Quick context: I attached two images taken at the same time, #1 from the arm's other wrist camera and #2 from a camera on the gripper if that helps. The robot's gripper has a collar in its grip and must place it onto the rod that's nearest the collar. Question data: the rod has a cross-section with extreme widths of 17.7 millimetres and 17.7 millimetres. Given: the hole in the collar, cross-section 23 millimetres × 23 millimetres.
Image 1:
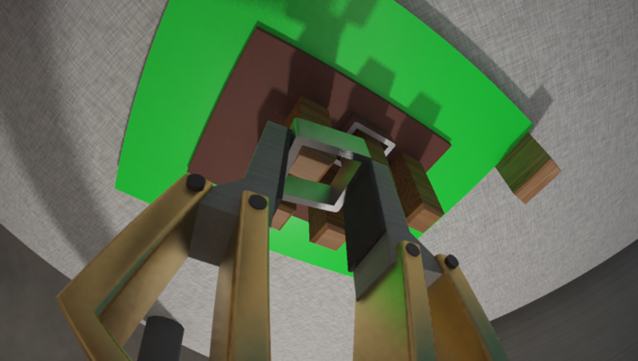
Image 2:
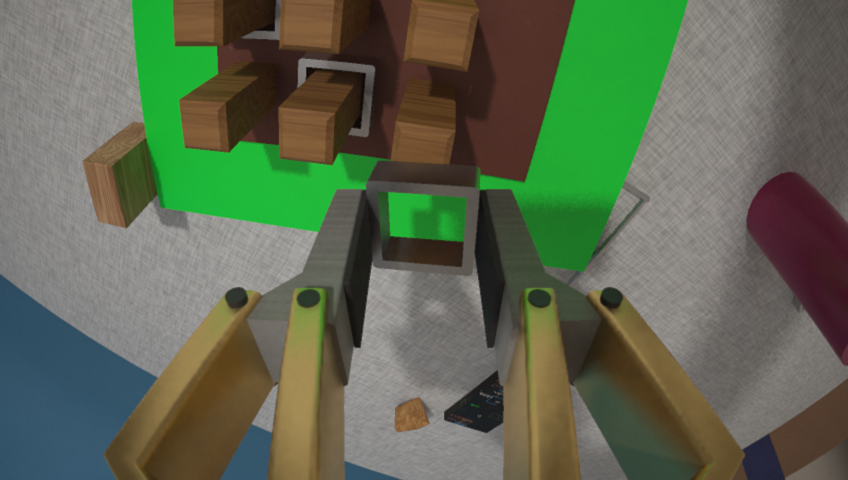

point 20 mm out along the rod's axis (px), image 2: [416, 189]
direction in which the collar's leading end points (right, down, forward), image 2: [0.13, -0.59, 0.79]
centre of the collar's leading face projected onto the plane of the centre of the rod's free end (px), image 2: [429, 190]
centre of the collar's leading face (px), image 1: [315, 157]
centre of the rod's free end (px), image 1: [309, 167]
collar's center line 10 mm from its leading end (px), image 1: [318, 174]
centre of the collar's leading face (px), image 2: [427, 207]
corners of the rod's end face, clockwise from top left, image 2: [400, 131], [447, 138], [440, 178], [395, 171]
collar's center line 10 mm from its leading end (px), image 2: [422, 226]

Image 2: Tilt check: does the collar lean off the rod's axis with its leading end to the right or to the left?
right

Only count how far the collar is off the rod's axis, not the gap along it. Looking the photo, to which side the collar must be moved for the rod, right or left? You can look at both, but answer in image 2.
Left
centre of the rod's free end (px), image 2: [421, 155]
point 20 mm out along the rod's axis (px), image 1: [310, 198]

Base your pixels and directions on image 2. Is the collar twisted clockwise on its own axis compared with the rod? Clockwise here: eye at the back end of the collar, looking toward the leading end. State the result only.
no

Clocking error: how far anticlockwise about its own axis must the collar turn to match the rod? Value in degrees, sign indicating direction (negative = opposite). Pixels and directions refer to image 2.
-8.2
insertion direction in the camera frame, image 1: [-0.05, -0.63, 0.77]

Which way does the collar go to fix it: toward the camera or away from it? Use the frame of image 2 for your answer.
Toward the camera, 12 mm.

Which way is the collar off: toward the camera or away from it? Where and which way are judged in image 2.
Away from the camera, 12 mm.

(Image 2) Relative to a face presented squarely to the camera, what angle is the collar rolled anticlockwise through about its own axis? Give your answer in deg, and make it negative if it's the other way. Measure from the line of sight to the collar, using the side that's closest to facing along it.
10.8
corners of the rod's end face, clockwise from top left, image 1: [303, 149], [330, 162], [314, 183], [287, 172]
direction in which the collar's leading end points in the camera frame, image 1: [-0.11, -0.66, 0.74]
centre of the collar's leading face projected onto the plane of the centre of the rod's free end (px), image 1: [314, 144]
